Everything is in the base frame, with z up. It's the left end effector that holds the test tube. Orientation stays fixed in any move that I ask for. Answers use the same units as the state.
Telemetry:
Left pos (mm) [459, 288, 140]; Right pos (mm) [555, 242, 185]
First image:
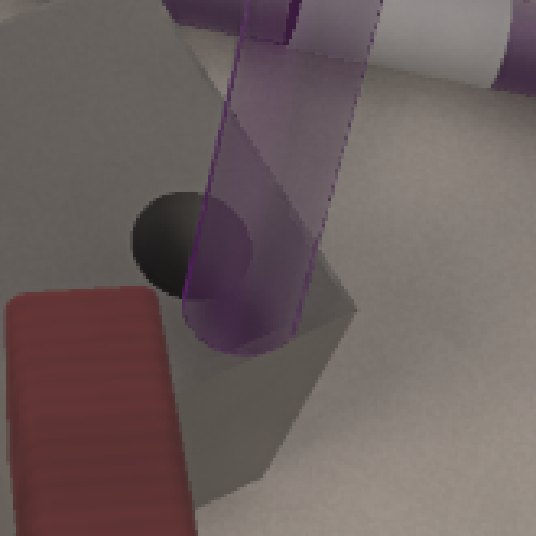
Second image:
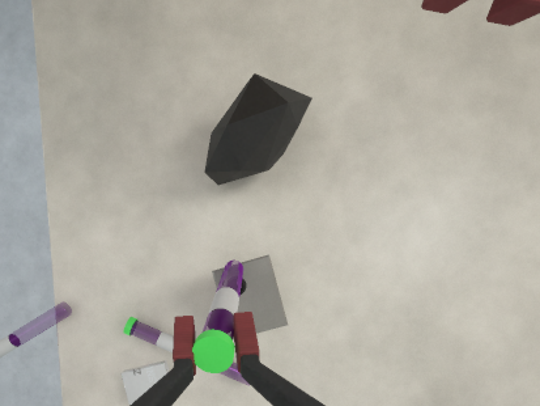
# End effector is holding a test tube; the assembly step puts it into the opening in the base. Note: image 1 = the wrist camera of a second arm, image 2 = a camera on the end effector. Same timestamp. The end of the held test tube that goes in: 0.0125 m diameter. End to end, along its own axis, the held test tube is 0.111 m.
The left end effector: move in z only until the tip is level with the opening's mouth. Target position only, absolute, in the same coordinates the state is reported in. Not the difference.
[459, 288, 137]
